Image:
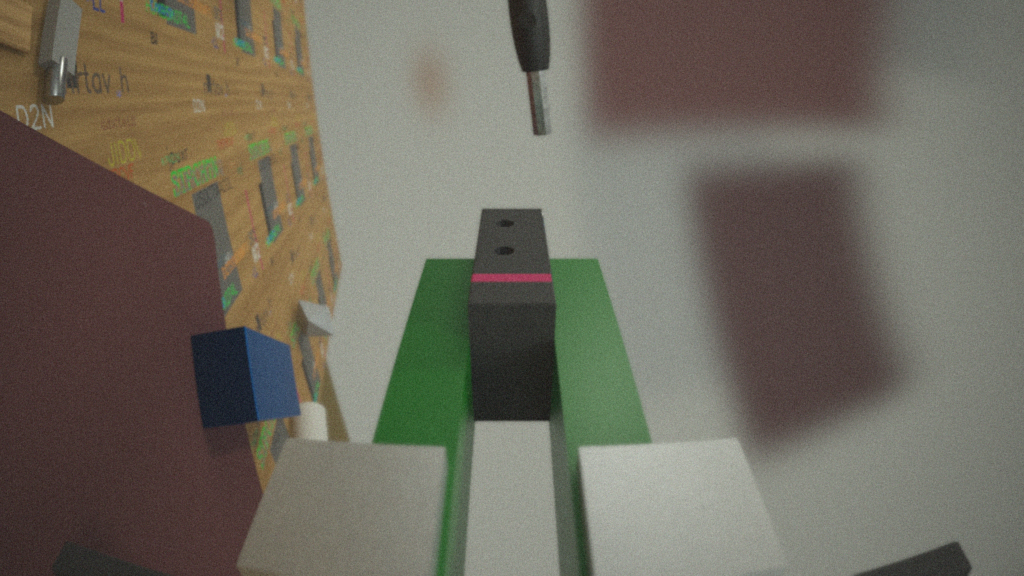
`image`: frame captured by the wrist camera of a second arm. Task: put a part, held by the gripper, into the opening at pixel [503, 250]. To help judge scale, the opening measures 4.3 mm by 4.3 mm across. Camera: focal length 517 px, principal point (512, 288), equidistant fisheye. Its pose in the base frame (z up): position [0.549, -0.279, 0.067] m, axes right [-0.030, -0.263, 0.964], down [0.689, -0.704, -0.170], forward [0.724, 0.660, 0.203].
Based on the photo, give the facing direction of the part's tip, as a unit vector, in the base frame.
[0.94, -0.34, 0.06]
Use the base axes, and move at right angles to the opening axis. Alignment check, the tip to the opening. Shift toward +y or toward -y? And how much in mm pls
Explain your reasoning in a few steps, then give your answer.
Move to the right ≈ -7.8 mm, along [-0.04, -0.28, 0.96]
Move further from the camera ≈ -1.8 mm, along [0.29, 0.91, 0.28]
y: -7.8 × -0.28 + -1.8 × 0.91 = 0.5 mm
So: +y, 0.5 mm
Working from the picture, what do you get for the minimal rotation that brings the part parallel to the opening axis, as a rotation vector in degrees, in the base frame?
[2, 6, 3]
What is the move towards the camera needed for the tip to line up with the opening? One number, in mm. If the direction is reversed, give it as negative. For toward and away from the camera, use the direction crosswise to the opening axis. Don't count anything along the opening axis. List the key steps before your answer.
Tip at (542, 133), opening at (503, 250)
Gap along the axis ≈ 24.8 mm
Pushed straight in, it lands at (540, 247)
Its miss has a component of 3.6 px further from the camera
Scale that way ≈ 1.96 px/mm
Offset = 3.6 / 1.96 = 1.8 mm
So: 1.8
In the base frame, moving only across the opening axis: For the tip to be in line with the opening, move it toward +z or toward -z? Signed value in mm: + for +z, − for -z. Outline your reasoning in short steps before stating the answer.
Move to the right ≈ -7.8 mm, along [-0.04, -0.28, 0.96]
Move further from the camera ≈ -1.8 mm, along [0.29, 0.91, 0.28]
z: -7.8 × 0.96 + -1.8 × 0.28 = -8.0 mm
So: -8.0
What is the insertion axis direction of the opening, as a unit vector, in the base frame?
[0.95, -0.29, -0.05]
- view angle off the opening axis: 65°
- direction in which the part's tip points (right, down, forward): [0.12, 0.88, 0.46]
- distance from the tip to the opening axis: 8.0 mm
